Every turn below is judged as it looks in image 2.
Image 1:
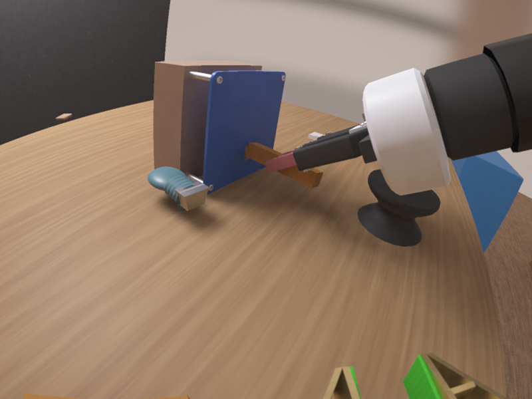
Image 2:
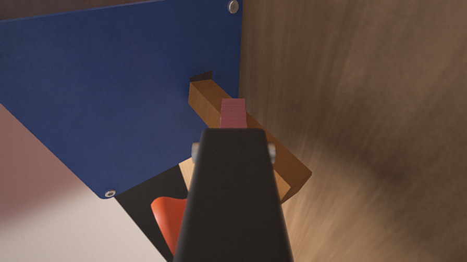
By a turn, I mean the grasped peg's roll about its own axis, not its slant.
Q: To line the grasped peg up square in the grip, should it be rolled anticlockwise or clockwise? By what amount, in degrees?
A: 13° anticlockwise
